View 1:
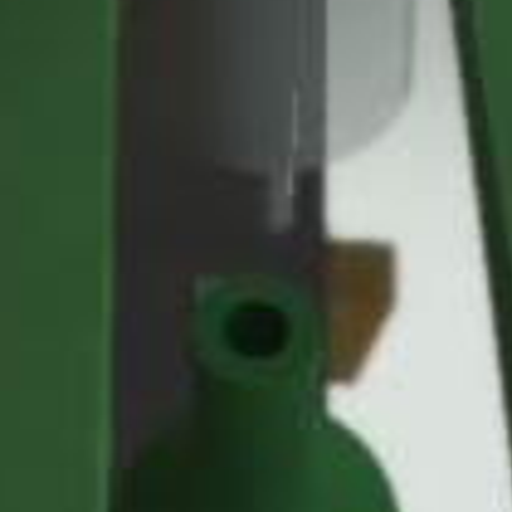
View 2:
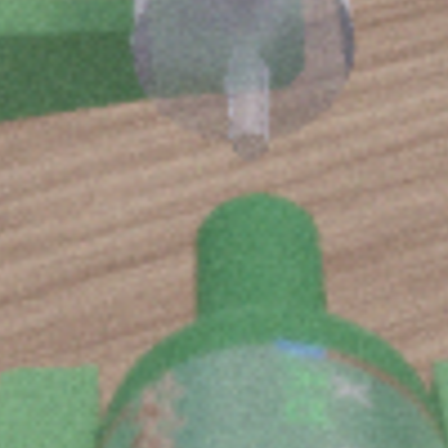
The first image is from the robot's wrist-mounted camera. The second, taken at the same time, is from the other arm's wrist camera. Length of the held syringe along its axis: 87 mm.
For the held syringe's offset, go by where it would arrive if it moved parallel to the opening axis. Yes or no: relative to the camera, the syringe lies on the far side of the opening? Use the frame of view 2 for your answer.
No
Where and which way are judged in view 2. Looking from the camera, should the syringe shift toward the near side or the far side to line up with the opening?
Far side
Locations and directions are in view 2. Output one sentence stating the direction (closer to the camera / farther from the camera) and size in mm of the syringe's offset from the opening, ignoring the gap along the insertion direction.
The syringe is 1 mm closer to the camera.
